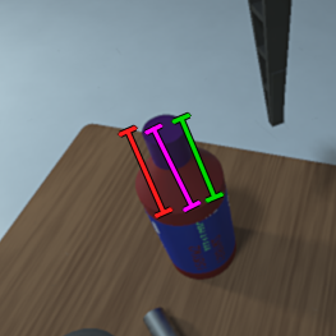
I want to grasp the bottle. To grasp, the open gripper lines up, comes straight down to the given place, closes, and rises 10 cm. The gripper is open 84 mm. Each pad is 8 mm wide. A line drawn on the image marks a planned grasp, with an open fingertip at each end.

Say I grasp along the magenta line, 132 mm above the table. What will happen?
It's held firmly, and lifts cleanly.
